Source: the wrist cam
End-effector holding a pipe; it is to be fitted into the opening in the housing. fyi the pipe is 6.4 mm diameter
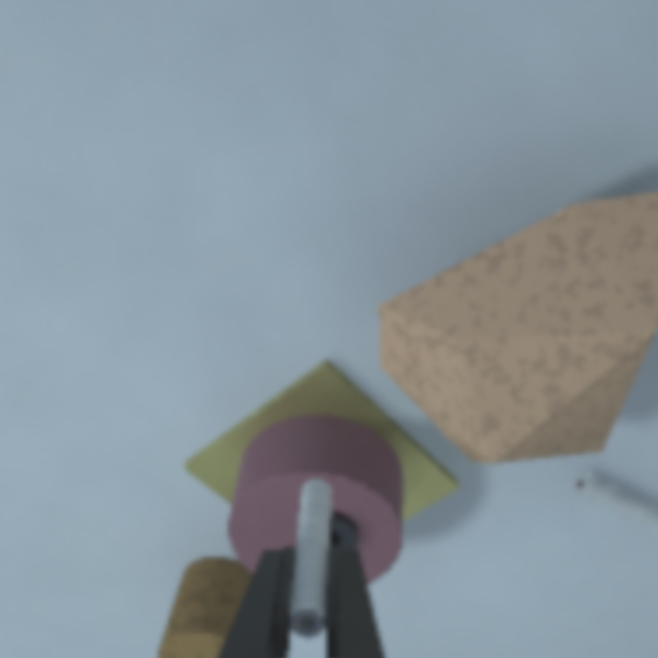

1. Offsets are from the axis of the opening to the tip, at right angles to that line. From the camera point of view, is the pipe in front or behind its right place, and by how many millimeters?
In front, 25.9 mm

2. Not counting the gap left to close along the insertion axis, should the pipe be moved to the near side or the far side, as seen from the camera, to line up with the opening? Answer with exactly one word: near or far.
far

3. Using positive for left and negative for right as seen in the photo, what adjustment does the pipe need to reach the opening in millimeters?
-3.8 mm

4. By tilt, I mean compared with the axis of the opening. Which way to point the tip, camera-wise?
Toward the camera.
